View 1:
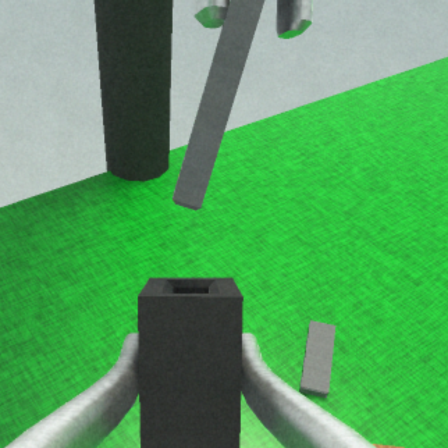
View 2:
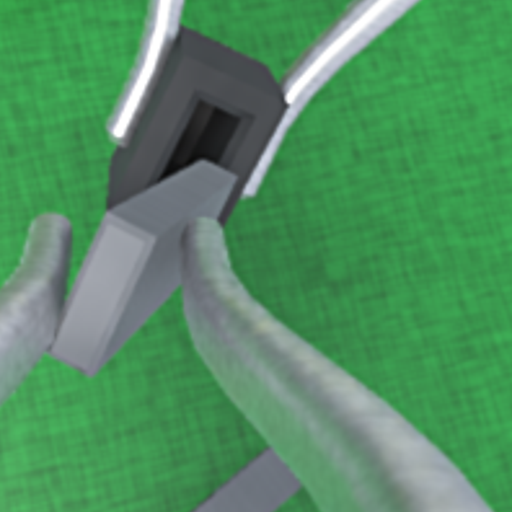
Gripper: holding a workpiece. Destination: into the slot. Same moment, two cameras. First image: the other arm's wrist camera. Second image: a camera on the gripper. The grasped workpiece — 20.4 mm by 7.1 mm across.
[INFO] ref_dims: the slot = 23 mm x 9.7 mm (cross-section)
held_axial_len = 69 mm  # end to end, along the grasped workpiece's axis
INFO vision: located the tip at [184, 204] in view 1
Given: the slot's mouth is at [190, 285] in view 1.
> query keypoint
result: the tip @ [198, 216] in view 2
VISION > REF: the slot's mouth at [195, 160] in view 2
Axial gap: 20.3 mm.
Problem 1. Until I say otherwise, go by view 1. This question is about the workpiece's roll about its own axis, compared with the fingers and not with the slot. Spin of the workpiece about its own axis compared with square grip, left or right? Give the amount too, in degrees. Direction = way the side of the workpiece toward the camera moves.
Left, 23°
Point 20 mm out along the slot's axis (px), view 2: [201, 191]
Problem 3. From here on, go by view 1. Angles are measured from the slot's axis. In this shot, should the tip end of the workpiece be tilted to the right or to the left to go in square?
It should be tilted to the right.
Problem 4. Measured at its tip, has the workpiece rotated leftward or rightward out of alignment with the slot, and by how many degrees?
Leftward, 17°
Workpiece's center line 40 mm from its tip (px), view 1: [234, 39]
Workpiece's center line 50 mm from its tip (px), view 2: [133, 267]
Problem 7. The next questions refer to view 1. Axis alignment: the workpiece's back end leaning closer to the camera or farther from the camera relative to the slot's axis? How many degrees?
Closer, 4°
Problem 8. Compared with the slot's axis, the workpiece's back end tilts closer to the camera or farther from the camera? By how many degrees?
Closer, 4°
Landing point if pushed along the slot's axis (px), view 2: [192, 182]
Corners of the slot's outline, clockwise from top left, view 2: [200, 100], [243, 121], [191, 217], [150, 198]
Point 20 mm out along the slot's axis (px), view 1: [190, 205]
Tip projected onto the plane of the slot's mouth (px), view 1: [185, 283]
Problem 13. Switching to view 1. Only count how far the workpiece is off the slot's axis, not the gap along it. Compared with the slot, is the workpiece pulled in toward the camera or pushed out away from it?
Pushed out
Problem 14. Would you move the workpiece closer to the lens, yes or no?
Yes
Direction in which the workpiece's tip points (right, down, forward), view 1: [-0.30, 0.92, 0.27]
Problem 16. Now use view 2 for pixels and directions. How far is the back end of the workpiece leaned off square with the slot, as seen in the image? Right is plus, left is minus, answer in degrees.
-12°
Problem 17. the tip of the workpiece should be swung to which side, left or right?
left
